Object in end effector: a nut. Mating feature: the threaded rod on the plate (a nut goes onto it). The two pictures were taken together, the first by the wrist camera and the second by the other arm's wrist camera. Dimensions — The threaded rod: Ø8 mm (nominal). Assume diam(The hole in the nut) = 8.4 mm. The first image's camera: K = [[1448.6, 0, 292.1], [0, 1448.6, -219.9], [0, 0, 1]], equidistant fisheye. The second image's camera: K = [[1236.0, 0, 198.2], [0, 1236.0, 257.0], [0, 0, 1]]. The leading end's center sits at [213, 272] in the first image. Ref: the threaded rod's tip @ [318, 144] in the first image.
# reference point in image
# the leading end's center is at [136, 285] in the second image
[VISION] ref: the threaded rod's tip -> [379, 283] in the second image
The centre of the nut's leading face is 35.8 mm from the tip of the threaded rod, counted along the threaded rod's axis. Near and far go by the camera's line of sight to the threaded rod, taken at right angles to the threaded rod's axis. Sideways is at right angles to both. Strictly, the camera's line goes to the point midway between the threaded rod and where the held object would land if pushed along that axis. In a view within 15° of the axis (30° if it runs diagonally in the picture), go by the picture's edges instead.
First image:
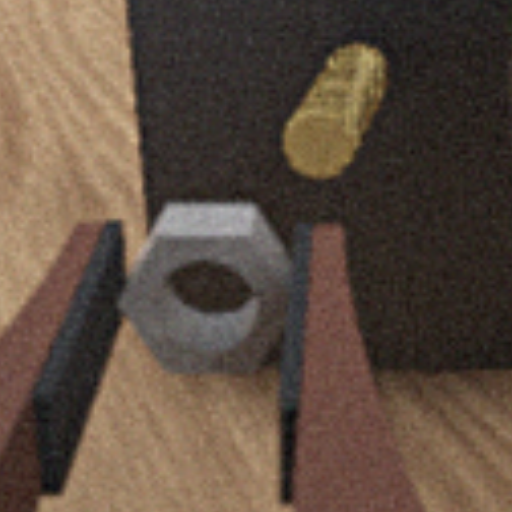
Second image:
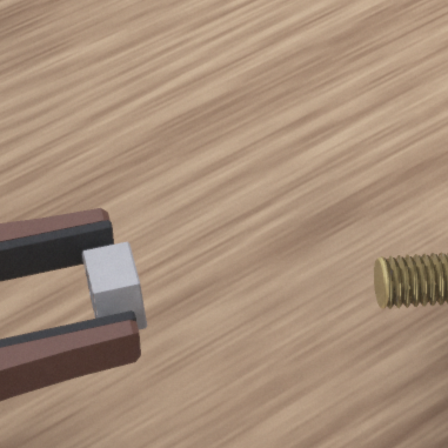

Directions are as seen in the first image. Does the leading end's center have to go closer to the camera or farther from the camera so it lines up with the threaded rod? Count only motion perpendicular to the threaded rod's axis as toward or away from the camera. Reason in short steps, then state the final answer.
The first image: leading end at [213, 272], threaded rod at [318, 144]
The second image: leading end at [136, 285], threaded rod at [379, 283]
Let g be the gap along the axis, d the offset away from the first image's camera, and s the offset to the right in the first image
s ≈ -2.2 mm
In the first image it looks 14.1 mm out along the axis: 0.36 g + 0.93 d + 0.02 s = 14.1
In the second image it looks 35.3 mm out along the axis: 0.98 g + 0.21 d - 0.01 s = 35.3
Solving: g = 35.7 mm, d = 1.4 mm
Answer: closer

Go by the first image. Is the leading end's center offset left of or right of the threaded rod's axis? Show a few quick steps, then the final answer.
Leading end at [213, 272], threaded rod at [318, 144]
Gap along the axis ≈ 35.8 mm
Pushed straight on, it lands at [294, 144]
Its miss has a component of 20.5 px left
Scale that way ≈ 9.17 px/mm
Offset = 20.5 / 9.17 = 2.2 mm
Answer: left

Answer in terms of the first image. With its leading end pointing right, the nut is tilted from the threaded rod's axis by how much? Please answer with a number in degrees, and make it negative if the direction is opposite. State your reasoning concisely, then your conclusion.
Leading end at [213, 272]
10 mm back along its center line: [202, 323]
If it were straight, that would be at [183, 320]
The difference has a component of 18.0 px right
At about 12.54 px/mm, that's 18.0 / 12.54 = 1.4 mm
Its back end leans asin(1.4 / 10) = 8° that way, so its leading end points left
Answer: -8
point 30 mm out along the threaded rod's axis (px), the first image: [258, 248]
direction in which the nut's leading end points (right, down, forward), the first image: [0.04, -0.09, 1.00]
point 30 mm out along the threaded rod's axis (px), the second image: [177, 297]
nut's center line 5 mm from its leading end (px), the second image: [103, 292]
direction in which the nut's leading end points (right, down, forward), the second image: [0.97, -0.21, 0.13]
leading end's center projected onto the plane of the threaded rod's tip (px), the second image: [375, 268]

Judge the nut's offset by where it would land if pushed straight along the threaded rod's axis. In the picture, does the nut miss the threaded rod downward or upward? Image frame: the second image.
It misses upward in the picture.
